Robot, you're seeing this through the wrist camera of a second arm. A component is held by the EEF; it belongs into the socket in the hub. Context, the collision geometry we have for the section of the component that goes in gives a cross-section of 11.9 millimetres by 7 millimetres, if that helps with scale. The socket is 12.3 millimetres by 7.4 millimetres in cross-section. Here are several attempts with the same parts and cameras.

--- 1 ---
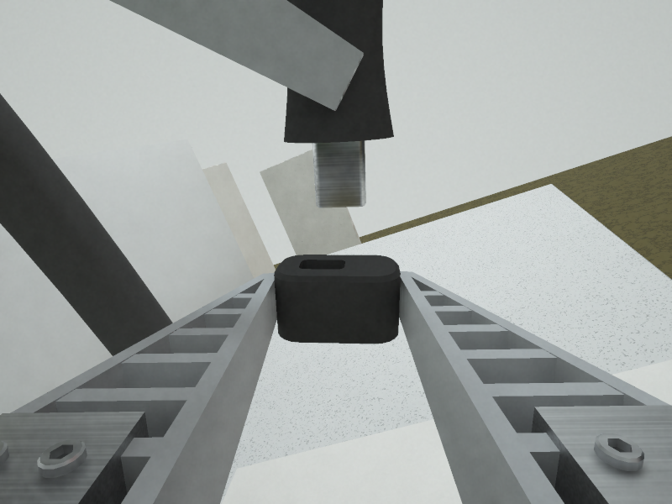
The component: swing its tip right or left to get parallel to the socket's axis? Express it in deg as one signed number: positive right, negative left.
-2

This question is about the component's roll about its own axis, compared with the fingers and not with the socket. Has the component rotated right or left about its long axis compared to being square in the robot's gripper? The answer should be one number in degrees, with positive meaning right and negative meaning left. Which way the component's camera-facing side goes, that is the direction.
0

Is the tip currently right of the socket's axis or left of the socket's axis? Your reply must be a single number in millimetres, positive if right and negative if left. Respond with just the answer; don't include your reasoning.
+5.3

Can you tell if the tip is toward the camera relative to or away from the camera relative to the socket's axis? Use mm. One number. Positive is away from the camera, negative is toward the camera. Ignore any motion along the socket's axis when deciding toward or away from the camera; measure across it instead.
-7.4

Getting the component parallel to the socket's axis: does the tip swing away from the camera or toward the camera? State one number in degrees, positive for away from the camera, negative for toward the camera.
-1

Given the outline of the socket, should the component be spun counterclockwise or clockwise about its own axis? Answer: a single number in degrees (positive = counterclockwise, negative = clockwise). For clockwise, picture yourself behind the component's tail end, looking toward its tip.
0

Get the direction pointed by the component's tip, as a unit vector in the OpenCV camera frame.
[0.05, 0.95, 0.32]

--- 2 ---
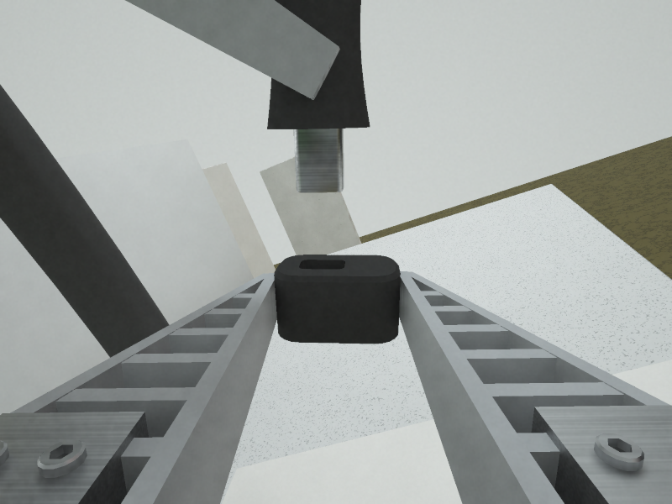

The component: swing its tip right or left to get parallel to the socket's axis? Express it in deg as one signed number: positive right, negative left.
0

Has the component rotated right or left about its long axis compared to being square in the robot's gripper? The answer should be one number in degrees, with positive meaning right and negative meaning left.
0

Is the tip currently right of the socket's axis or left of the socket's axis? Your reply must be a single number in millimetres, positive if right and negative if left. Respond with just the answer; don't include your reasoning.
+0.1

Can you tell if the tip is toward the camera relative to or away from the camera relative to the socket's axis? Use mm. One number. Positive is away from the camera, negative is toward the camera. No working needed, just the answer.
0.0

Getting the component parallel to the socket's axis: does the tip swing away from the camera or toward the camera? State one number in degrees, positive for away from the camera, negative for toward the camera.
0

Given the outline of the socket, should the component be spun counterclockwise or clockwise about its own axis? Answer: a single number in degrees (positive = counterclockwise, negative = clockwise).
0

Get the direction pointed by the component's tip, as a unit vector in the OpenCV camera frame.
[0.02, 0.95, 0.31]

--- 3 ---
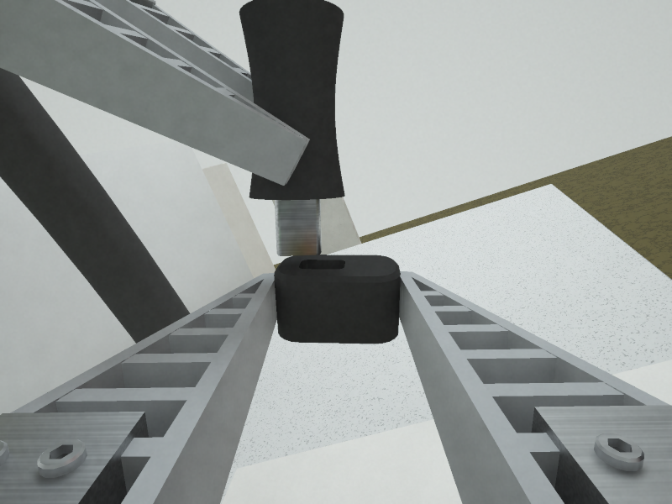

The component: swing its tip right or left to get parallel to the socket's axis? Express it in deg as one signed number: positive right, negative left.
+1

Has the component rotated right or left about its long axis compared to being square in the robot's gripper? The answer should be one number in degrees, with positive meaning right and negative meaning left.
+13

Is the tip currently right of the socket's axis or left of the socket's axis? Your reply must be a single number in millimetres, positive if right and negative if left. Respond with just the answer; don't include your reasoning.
-6.2

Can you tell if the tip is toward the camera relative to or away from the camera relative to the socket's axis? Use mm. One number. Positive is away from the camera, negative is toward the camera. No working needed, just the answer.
+1.1

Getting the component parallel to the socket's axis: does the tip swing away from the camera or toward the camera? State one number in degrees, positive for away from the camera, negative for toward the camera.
+6

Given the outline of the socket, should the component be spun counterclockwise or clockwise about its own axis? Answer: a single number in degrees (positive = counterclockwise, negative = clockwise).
-9

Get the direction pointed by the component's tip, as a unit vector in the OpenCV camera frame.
[0.01, 0.98, 0.21]

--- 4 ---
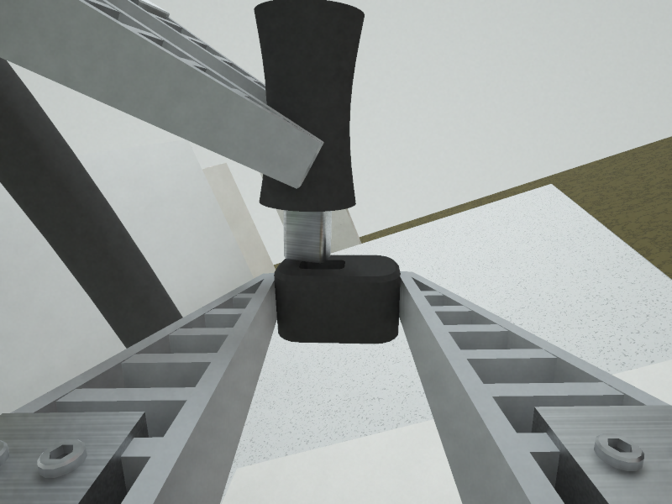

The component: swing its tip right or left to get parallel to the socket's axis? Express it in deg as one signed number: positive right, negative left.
+3

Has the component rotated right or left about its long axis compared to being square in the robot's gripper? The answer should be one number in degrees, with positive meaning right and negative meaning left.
-8

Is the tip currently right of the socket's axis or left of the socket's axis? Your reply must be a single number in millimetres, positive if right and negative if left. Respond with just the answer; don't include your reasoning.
-4.0

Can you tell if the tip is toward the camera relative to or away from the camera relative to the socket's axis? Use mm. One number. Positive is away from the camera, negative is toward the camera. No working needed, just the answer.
+0.8

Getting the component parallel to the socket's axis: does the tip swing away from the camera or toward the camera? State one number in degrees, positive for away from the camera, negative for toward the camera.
0

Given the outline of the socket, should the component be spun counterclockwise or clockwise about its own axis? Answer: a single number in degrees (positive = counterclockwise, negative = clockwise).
+13

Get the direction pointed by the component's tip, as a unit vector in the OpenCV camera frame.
[-0.03, 0.95, 0.30]

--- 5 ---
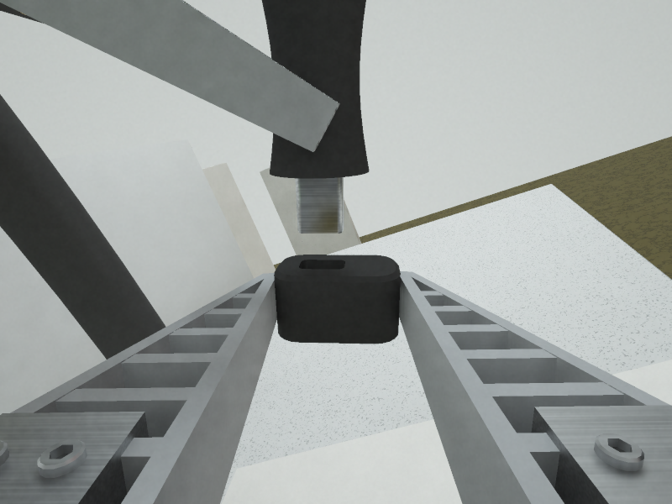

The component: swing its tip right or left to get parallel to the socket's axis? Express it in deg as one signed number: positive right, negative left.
0

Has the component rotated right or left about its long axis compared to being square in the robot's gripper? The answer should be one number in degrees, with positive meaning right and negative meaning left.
0

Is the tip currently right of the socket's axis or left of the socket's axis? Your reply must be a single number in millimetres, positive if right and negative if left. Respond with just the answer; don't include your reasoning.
0.0

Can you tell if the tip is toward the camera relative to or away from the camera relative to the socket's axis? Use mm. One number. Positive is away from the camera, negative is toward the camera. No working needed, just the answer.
0.0

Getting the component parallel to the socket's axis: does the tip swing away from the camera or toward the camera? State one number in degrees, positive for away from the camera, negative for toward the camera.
0

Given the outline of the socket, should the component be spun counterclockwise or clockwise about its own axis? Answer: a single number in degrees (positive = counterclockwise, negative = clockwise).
0

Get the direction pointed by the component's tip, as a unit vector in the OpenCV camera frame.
[0.02, 0.95, 0.31]

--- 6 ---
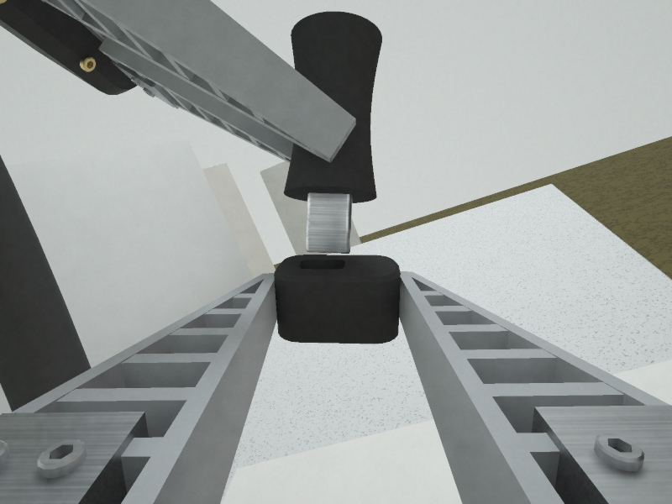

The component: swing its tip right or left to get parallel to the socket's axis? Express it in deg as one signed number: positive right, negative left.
+4

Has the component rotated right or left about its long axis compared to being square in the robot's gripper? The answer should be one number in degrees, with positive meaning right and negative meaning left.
0

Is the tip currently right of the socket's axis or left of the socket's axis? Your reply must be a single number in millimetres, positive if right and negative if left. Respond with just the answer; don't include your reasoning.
+1.7

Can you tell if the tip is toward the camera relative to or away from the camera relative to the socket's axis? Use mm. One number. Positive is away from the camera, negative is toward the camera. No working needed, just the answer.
-0.4

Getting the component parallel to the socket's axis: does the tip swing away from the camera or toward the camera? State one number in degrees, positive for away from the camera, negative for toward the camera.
+21

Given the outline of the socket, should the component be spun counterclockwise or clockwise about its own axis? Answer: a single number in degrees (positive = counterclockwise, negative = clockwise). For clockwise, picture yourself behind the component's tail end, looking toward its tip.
-2

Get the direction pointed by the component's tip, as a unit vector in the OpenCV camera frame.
[-0.04, 1.00, -0.05]
